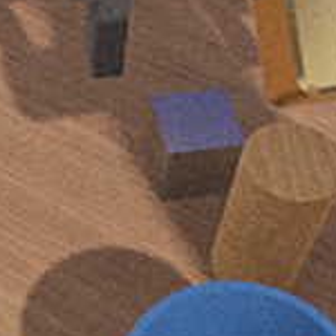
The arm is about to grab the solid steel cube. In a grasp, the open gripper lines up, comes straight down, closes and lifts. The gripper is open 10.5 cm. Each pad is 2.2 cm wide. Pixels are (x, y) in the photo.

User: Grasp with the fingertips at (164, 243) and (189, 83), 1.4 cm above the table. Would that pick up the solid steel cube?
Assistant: Yes
